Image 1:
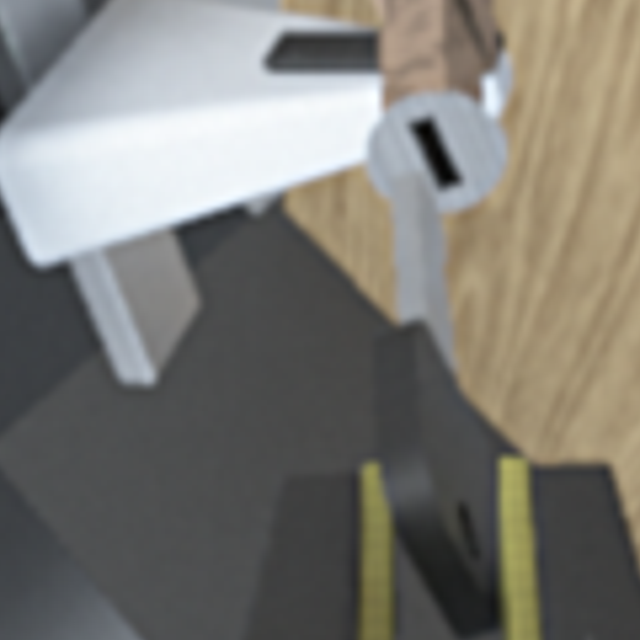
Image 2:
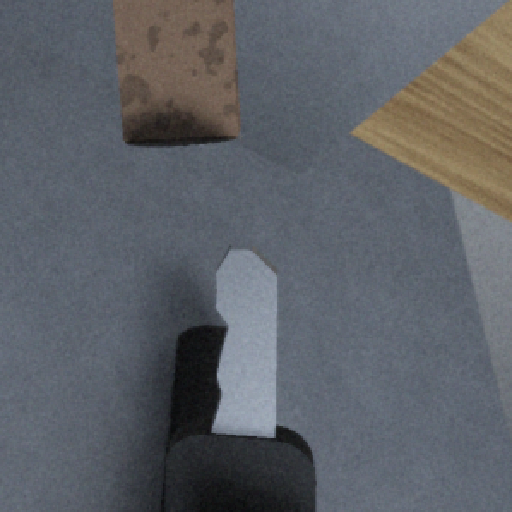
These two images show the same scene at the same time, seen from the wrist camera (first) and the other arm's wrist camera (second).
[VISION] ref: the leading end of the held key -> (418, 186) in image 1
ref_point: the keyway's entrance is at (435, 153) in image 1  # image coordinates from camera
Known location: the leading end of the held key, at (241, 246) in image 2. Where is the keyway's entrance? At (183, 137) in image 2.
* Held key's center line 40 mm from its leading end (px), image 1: (448, 561)
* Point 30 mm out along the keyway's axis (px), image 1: (439, 364)
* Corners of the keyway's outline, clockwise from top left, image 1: (405, 122), (433, 113), (465, 183), (438, 192)
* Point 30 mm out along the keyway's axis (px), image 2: (199, 381)
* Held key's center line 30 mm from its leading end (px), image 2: (239, 479)
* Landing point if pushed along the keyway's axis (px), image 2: (235, 134)
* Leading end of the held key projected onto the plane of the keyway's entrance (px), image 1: (418, 104)
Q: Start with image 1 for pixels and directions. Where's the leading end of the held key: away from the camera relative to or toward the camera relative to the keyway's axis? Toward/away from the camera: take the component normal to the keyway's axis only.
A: Toward
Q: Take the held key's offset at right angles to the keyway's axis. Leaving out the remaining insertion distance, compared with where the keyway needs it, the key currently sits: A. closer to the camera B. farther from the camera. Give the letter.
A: A
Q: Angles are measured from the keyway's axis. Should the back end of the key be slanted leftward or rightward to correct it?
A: It should be slanted leftward.
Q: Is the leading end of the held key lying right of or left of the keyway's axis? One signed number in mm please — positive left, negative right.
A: 1.7
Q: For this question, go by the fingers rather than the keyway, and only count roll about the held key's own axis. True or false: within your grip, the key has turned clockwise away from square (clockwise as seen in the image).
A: False
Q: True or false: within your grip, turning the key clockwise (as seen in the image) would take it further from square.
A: False
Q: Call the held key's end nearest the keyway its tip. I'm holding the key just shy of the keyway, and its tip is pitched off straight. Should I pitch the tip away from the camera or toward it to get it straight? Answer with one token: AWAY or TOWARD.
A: AWAY
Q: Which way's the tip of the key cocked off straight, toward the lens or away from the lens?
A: Toward
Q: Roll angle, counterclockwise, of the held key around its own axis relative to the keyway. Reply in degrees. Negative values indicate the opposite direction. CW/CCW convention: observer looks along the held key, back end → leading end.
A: -1
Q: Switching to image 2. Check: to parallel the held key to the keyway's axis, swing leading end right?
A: No
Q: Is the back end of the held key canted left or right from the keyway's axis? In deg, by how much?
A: Left, 4°
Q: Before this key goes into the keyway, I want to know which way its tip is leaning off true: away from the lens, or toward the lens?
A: Toward the lens
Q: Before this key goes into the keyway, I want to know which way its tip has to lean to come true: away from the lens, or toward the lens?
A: Away from the lens
